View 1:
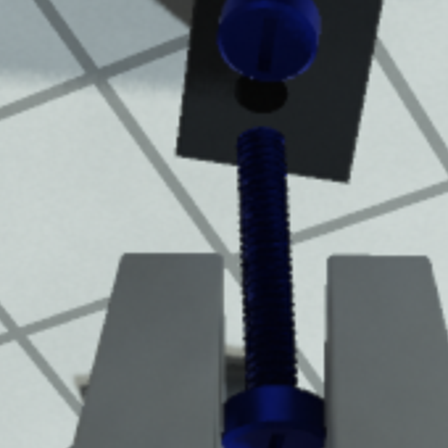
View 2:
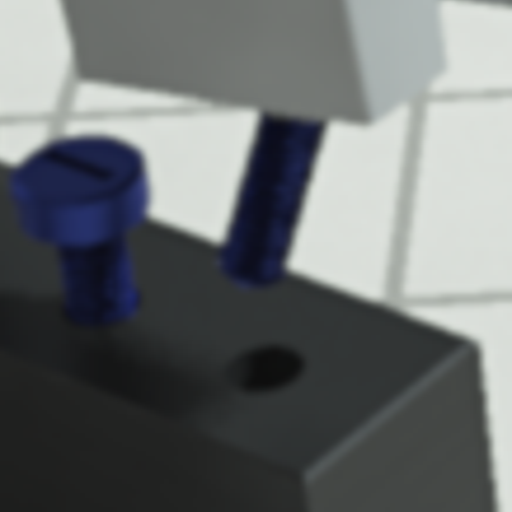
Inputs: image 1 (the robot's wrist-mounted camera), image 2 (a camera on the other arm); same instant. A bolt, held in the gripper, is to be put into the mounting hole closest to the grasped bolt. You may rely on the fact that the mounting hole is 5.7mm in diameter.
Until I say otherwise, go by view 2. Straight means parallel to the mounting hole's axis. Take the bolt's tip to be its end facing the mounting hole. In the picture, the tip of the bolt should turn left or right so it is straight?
right

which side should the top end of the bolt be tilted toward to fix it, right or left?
left

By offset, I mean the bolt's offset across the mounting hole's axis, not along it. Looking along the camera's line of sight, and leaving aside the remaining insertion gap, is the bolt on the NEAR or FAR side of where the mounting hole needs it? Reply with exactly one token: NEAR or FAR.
FAR
